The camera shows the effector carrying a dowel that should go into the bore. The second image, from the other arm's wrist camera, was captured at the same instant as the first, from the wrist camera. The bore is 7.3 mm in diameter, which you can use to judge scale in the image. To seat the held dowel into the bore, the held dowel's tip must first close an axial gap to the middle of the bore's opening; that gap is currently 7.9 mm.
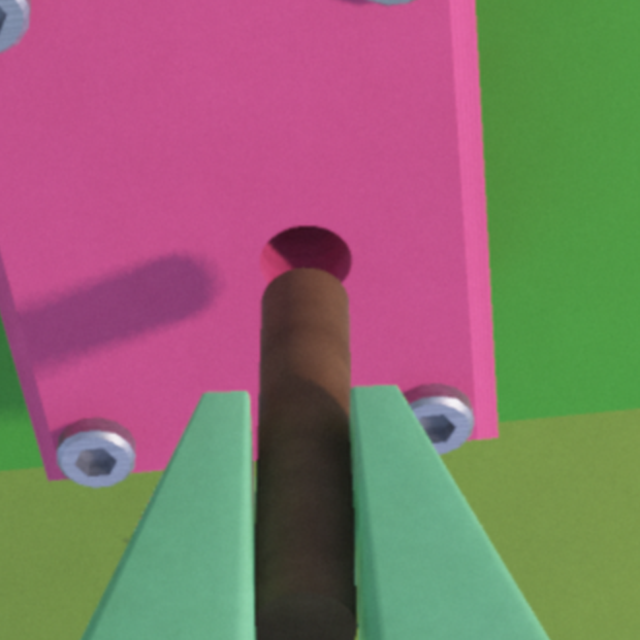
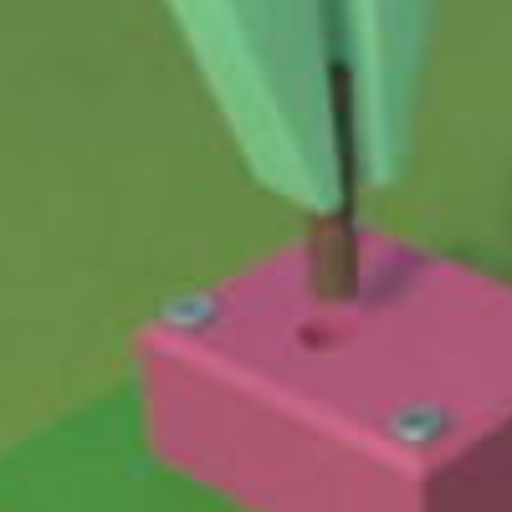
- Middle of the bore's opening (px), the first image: (305, 262)
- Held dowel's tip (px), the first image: (305, 303)
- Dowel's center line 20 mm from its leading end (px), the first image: (304, 485)
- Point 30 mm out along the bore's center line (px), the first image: (318, 544)
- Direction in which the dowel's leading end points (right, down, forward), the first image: [0.04, -0.67, 0.74]
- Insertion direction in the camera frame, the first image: [0.01, -0.71, 0.71]
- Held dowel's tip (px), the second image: (333, 290)
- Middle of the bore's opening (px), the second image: (326, 333)
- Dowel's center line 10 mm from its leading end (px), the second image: (331, 227)
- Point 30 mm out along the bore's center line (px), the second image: (305, 141)
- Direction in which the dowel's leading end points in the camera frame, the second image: [-0.06, 0.89, 0.45]
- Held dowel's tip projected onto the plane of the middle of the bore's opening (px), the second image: (338, 339)
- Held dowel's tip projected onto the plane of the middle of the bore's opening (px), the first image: (302, 237)

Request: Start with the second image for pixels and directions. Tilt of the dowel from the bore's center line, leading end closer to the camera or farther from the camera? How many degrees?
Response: 2° farther

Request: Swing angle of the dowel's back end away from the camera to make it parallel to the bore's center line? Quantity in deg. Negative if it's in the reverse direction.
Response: 2

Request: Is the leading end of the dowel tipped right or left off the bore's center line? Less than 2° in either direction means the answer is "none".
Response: Left

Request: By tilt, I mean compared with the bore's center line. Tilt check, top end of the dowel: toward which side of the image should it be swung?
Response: Left

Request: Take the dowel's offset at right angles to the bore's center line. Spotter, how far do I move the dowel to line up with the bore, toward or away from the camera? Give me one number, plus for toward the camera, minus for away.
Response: -1.9 mm
